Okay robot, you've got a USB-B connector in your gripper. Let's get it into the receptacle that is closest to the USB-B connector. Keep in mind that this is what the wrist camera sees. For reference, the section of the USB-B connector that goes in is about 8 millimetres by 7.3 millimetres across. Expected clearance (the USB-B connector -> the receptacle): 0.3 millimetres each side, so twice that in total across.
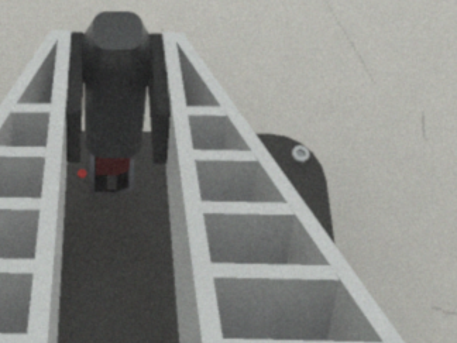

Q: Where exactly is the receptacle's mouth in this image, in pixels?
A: x=111, y=174

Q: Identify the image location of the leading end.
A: x=112, y=158

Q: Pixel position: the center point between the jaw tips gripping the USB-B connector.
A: x=115, y=55

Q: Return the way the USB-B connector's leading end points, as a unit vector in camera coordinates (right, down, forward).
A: [0.02, 0.53, 0.85]

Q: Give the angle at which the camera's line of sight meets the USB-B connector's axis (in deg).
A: 24

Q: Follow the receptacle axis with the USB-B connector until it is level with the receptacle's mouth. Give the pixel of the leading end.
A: x=111, y=174
